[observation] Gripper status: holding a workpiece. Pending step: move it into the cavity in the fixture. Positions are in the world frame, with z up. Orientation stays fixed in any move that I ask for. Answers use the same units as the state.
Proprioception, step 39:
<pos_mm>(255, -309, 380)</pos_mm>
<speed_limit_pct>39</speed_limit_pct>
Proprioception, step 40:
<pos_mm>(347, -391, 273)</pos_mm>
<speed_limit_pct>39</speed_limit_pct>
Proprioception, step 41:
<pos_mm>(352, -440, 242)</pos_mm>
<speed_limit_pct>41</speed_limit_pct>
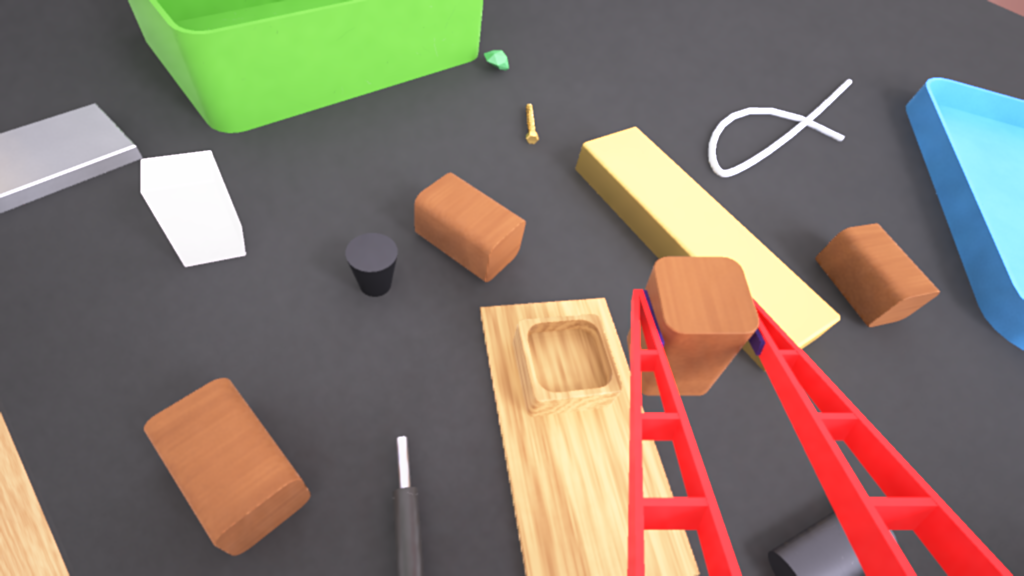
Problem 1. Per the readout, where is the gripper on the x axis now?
352 mm
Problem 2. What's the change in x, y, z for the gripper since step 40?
(5, -49, -31)
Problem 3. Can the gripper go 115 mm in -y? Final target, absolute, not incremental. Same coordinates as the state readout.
(352, -555, 242)
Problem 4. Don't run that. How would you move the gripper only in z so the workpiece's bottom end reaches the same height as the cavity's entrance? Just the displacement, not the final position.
(0, 0, -18)
